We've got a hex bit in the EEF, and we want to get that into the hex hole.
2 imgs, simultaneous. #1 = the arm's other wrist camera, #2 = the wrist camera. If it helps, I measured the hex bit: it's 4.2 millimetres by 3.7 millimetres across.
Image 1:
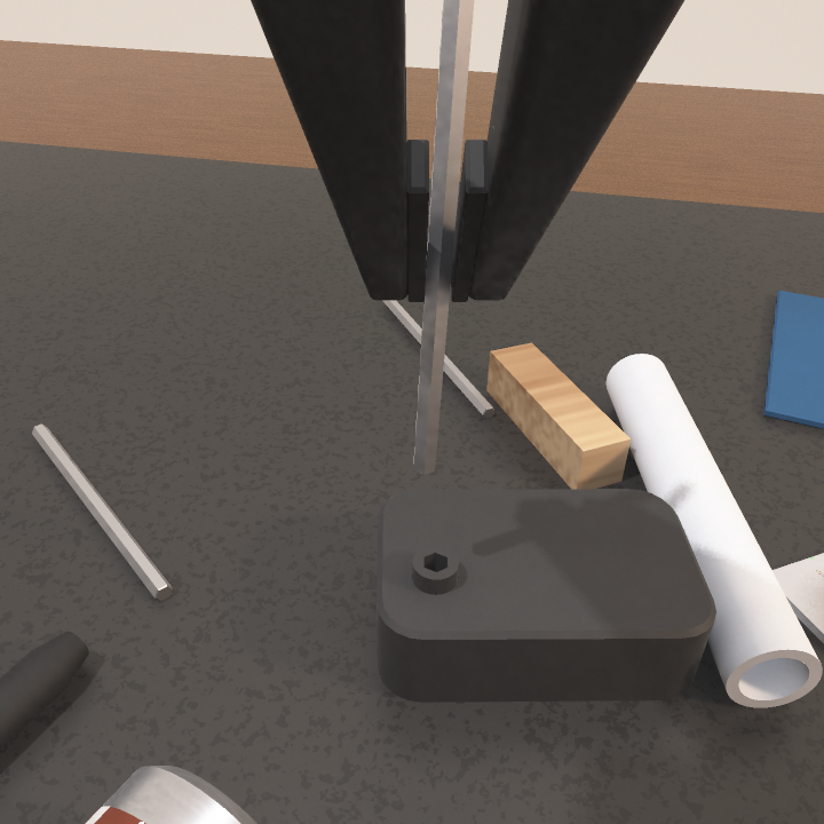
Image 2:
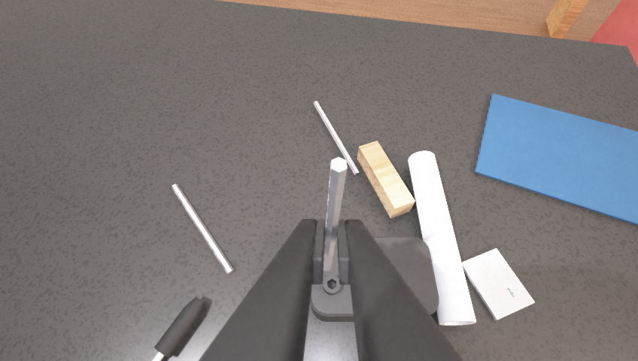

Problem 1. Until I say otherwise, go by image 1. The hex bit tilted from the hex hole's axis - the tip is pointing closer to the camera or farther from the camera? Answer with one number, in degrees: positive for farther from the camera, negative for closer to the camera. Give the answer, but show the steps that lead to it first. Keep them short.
If it were straight, the hex bit would be seen about 50° from end-on
It's seen about 52° from end-on
Its top leans 52 - 50 = 2° farther from the camera, so its tip points closer to the camera
Final answer: -2

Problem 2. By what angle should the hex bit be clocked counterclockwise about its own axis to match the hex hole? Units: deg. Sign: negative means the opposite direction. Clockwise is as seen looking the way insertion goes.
1

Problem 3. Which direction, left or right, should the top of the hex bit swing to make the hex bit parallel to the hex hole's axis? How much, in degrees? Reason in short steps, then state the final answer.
Tip at x=424, y=468
50 mm back along its center line: x=445, y=181
If it were straight, that would be at x=433, y=184
The difference has a component of 11.5 px right
At about 7.31 px/mm, that's 11.5 / 7.31 = 1.6 mm
Its top leans asin(1.6 / 50) = 2° that way, so its tip points left
Final answer: Left, 2 degrees

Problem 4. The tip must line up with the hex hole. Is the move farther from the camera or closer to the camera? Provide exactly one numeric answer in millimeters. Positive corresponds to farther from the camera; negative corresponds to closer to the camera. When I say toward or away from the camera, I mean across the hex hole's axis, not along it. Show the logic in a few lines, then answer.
Image 1: tip at x=424, y=468, hex hole at x=435, y=562
Image 2: tip at x=326, y=266, hex hole at x=332, y=284
Let g be the gap along the axis, d the offset away from image 1's camera, and s the offset to the right in image 1
s ≈ -2.8 mm
In image 1 it looks 15.8 mm out along the axis: 0.69 g + 0.72 d + 0.01 s = 15.8
In image 2 it looks 6.7 mm out along the axis: 0.24 g + 0.97 d + 0.04 s = 6.7
Solving: g = 21.0 mm, d = 1.8 mm
Final answer: -1.8
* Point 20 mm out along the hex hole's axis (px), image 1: x=439, y=480
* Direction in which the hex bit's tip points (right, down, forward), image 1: [-0.05, 0.83, 0.56]
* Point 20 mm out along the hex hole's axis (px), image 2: x=332, y=272
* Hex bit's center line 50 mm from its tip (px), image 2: x=333, y=212
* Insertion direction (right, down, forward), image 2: [0.02, 0.53, 0.85]
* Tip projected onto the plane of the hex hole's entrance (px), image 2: x=326, y=279
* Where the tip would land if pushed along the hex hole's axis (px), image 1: x=421, y=554

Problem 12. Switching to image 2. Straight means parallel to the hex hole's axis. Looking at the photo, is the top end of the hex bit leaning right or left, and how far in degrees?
Right, 2°

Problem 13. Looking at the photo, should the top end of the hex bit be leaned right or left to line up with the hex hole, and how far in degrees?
Left, 2°
